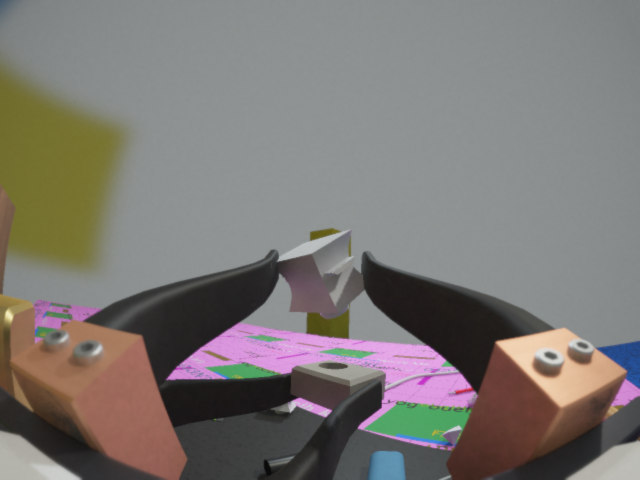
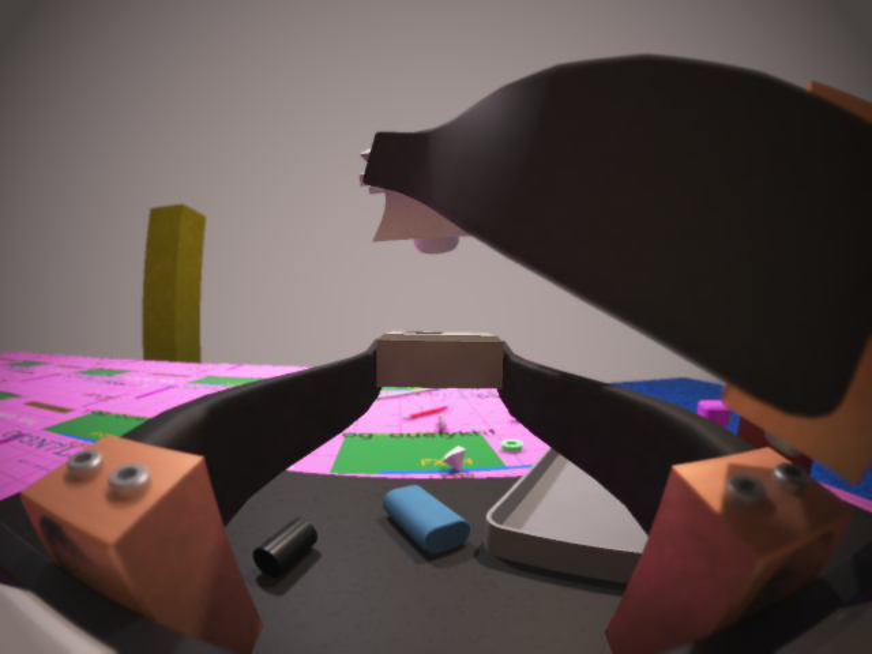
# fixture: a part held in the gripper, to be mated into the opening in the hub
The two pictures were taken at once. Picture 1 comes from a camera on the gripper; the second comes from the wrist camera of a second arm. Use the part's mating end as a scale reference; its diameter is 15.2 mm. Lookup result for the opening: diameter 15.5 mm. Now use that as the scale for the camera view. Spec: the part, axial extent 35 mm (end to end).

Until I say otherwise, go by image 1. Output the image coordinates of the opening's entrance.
(333, 365)

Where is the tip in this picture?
(336, 311)

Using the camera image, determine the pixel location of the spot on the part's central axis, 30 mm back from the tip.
(311, 256)

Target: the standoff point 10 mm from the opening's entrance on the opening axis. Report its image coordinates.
(334, 347)

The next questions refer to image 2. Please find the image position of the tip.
(437, 246)

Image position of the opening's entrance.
(423, 332)

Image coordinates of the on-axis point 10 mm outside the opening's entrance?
(423, 303)

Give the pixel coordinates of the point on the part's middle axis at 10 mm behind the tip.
(434, 218)

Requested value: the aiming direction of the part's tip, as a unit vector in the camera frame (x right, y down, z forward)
[0.08, 0.84, 0.54]

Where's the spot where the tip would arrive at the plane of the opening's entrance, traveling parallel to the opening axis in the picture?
(435, 333)

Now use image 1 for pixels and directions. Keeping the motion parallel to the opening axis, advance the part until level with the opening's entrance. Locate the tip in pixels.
(333, 368)

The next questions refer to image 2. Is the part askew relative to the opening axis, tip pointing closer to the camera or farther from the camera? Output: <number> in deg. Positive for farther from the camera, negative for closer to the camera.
32

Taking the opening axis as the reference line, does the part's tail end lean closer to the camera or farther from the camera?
closer

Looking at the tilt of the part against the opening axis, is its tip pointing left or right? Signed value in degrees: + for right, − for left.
6

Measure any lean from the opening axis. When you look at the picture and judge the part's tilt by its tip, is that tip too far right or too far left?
The tip is too far right.

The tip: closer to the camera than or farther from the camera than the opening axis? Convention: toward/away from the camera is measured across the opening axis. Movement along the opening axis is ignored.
closer

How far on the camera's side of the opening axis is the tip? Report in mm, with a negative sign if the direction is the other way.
4
